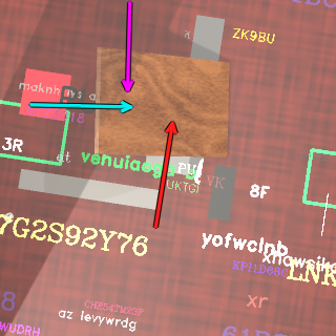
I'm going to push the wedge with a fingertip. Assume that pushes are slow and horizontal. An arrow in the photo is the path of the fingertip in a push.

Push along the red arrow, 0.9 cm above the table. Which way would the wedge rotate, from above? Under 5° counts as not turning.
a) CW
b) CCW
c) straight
b
